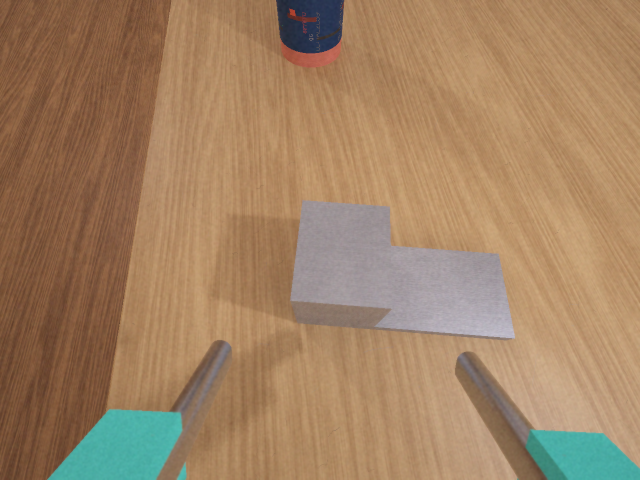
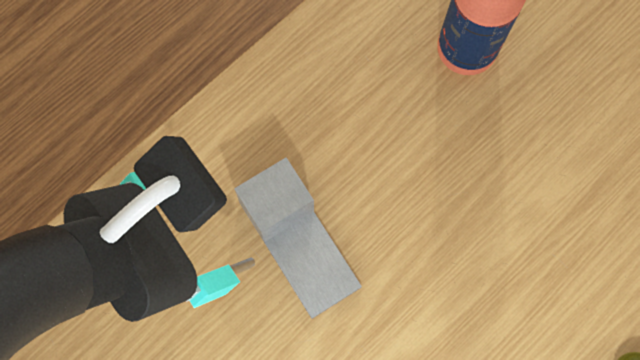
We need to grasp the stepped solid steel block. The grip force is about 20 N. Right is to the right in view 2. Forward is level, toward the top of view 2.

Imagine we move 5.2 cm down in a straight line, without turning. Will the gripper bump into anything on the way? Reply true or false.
false
